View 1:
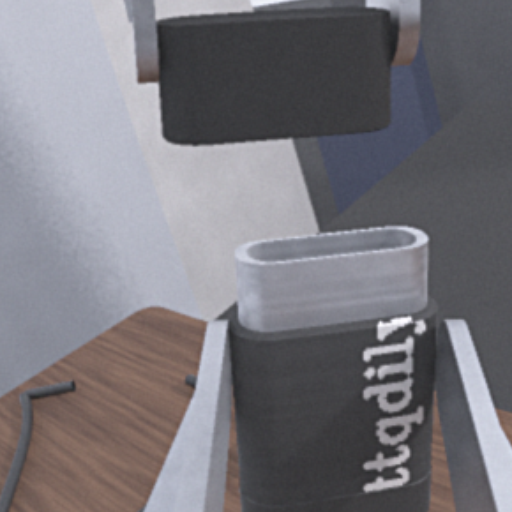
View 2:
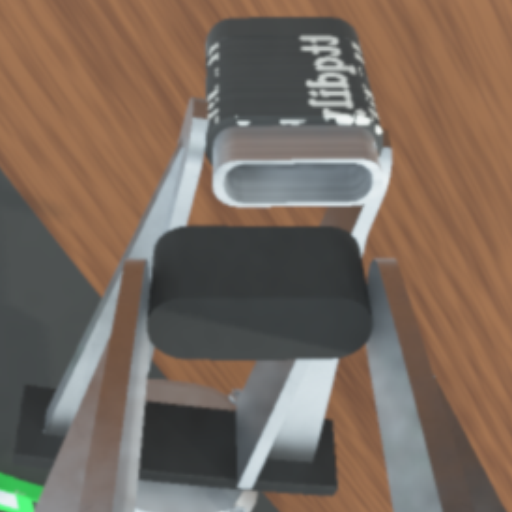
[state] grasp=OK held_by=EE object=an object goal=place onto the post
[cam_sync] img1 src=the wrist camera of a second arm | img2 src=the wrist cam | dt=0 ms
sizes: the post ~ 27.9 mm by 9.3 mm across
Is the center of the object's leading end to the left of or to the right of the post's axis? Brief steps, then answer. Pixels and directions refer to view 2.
Leading end at (257, 256), post at (298, 183)
Gap along the axis ≈ 17.5 mm
Pushed straight on, it lands at (253, 185)
Its miss has a component of 44.9 px to the left
Scale that way ≈ 6.12 px/mm
Offset = 44.9 / 6.12 = 7.3 mm
Answer: left
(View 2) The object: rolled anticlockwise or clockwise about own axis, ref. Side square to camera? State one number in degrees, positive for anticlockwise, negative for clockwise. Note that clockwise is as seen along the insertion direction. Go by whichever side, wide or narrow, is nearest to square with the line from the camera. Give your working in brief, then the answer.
Across its leading end, its midline runs from (153, 255) to (359, 255)
Square to the camera, that would run from (154, 260) to (359, 250)
So it's rolled about 4° clockwise
Answer: -4
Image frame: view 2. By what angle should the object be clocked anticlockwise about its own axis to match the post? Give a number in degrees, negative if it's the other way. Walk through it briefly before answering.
Across its leading end, its midline runs from (153, 255) to (359, 255)
Matched to the post, that would run from (153, 256) to (359, 254)
So it's rolled about 1° clockwise
Answer: 1
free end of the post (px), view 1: (332, 244)
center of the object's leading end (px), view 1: (277, 129)
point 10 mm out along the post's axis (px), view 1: (331, 176)
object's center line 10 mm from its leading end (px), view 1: (274, 55)
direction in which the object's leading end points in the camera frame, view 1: [0.03, 0.95, 0.31]
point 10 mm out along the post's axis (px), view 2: (302, 221)
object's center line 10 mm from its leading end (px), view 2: (259, 302)
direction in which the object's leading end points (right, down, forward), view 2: [0.01, -0.56, 0.83]
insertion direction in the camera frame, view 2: [0.01, -0.56, 0.83]
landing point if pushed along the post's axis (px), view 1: (282, 251)
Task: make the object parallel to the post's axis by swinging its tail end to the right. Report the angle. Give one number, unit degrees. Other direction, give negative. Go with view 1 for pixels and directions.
0
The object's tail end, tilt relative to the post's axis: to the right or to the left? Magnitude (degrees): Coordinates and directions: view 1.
0°
